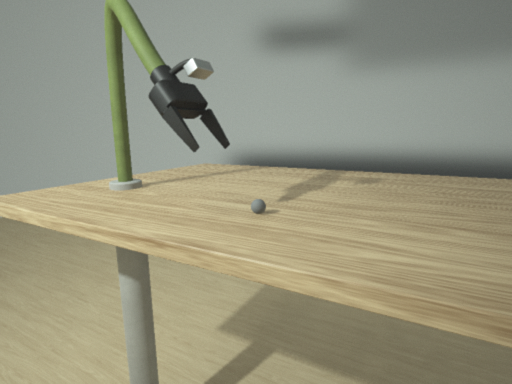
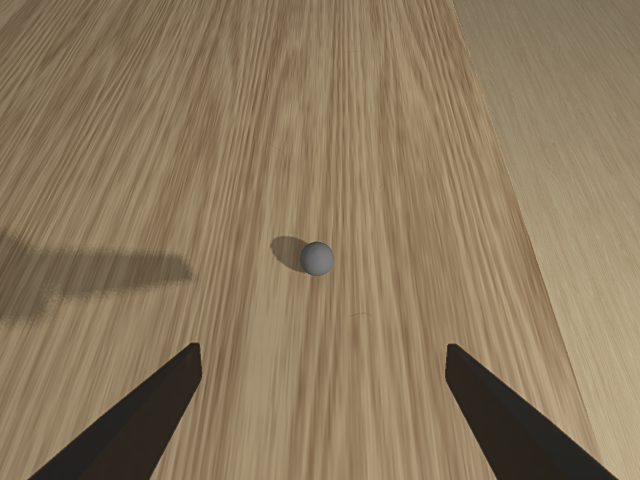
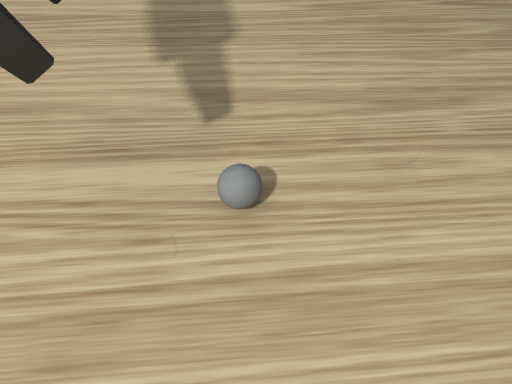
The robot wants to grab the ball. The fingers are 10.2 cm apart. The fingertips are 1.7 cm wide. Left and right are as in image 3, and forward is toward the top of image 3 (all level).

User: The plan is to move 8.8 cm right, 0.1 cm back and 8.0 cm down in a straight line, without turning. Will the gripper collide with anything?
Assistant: No
